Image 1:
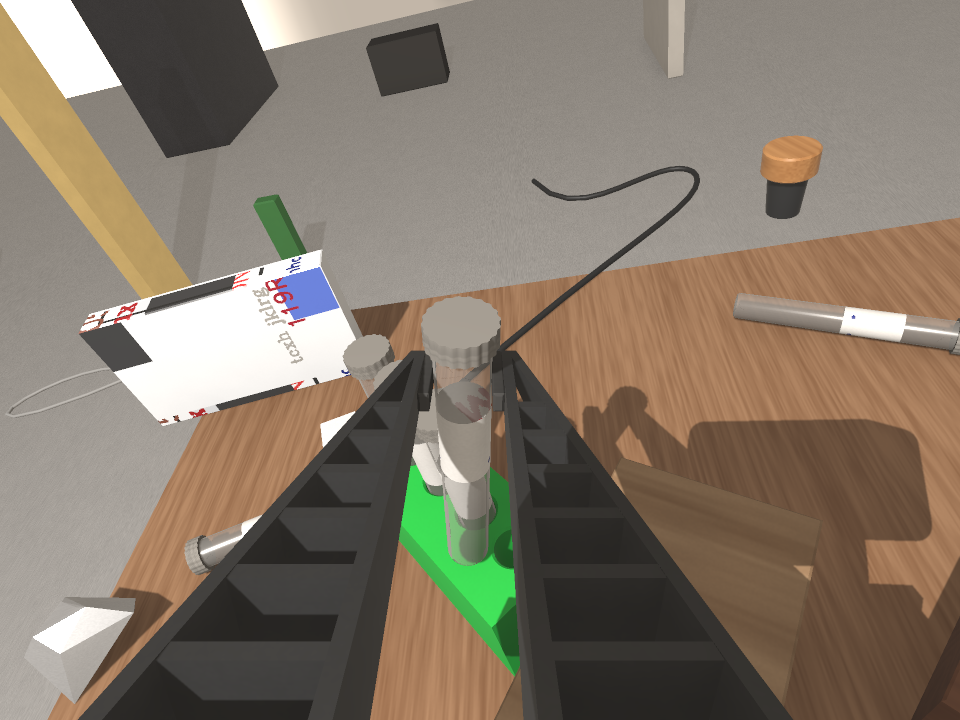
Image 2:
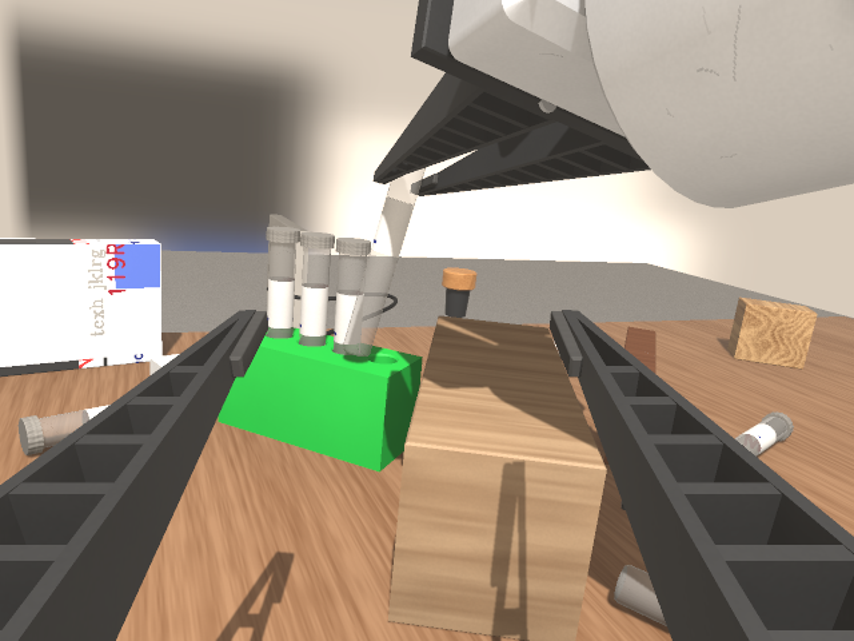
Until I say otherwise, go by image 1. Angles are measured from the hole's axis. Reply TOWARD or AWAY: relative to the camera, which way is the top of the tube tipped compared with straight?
TOWARD
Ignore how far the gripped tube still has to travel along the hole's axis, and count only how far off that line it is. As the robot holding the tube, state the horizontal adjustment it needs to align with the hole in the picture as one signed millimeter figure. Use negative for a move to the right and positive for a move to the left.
-13.0 mm
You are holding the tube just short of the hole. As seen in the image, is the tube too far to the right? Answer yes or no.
No
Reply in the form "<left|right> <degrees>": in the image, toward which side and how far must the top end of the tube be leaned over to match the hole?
left 11
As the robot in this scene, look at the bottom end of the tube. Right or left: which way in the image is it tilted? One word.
left
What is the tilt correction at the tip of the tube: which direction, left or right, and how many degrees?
Right, 11°
